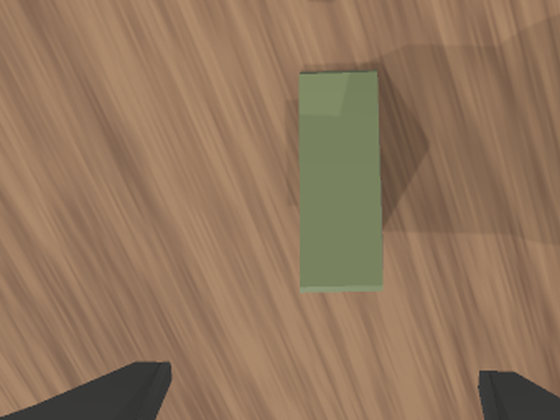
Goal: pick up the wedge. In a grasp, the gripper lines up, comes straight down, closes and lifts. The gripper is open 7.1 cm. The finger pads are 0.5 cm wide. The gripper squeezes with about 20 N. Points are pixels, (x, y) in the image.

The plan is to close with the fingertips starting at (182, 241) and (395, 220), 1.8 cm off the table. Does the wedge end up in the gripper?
Yes
